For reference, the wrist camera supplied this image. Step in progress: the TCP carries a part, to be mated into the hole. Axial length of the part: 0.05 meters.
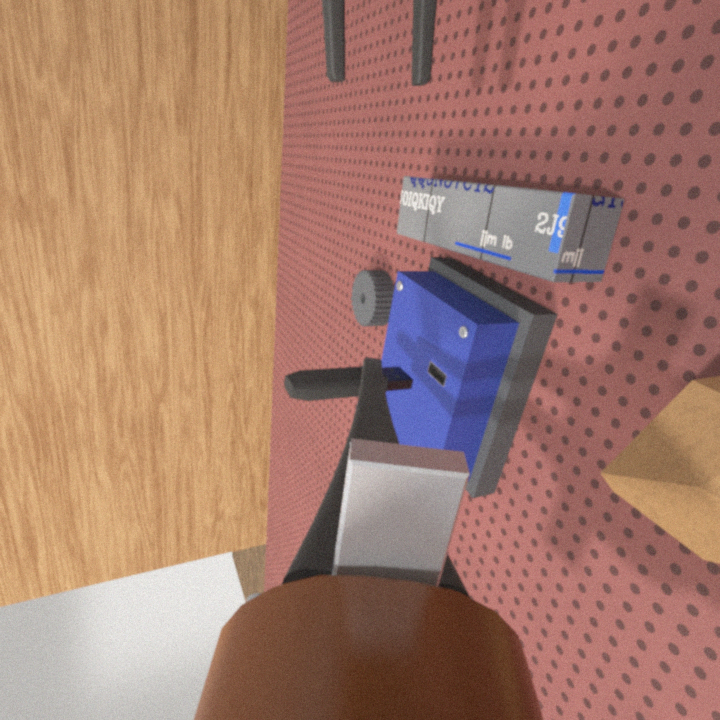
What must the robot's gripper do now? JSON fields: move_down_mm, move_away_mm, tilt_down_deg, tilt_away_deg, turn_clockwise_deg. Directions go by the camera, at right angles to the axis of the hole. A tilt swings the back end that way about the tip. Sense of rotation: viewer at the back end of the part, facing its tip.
{"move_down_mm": -0.2, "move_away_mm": 0.2, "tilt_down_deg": 1, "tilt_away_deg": 1, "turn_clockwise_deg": 1}
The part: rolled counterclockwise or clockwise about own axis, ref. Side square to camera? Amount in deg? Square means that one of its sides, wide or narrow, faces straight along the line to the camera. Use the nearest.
31° clockwise
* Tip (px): (405, 377)
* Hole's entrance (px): (436, 373)
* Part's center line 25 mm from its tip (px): (350, 381)
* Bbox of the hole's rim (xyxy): [427, 361, 446, 386]
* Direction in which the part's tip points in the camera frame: [0.90, -0.05, 0.44]
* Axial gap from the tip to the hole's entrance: 15.7 mm
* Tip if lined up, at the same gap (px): (405, 376)
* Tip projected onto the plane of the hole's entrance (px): (437, 374)
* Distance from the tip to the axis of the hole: 0.3 mm
